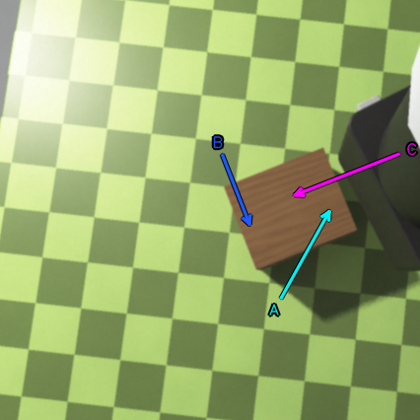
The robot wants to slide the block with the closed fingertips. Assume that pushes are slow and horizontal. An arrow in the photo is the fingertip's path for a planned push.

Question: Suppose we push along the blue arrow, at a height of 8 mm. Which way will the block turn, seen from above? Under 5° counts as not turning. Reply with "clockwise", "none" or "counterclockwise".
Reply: counterclockwise
